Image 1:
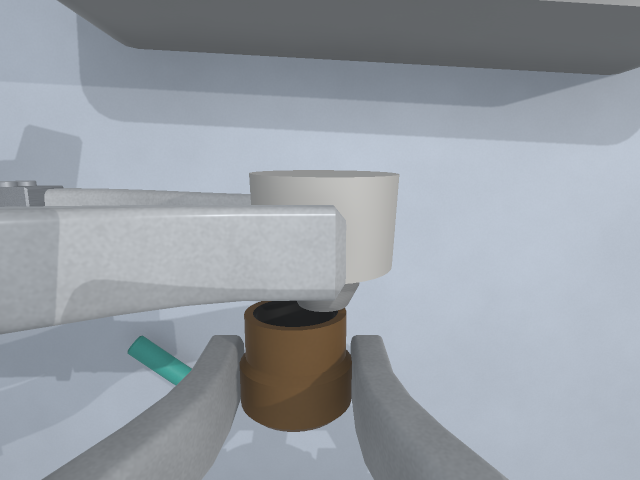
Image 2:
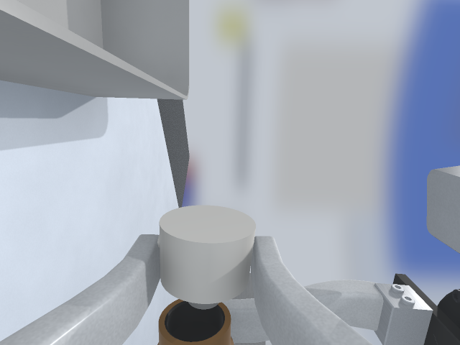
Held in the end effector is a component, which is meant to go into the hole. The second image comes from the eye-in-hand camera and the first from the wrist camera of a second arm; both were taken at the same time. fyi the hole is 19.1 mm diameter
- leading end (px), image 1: (323, 302)
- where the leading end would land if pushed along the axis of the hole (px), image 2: (203, 305)
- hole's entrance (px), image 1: (295, 311)
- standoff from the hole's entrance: 3.0 mm
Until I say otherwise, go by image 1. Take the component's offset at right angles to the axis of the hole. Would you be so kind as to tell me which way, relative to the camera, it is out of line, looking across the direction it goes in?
Toward the camera
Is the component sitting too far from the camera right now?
No
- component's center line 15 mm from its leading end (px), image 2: (206, 260)
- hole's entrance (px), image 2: (195, 318)
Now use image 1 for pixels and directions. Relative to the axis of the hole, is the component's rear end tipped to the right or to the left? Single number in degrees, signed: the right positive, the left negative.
0
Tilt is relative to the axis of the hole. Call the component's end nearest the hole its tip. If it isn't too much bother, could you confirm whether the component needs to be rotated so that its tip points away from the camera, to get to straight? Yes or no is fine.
No
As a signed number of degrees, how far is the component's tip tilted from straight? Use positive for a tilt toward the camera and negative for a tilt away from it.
-3°
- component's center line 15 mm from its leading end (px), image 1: (323, 239)
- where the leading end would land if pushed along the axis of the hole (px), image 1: (323, 314)
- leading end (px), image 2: (203, 298)
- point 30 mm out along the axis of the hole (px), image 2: (194, 237)
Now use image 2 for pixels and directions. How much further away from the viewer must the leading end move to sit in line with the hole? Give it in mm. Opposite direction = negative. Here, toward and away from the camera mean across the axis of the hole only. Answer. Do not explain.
-6.3
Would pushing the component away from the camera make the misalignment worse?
Yes
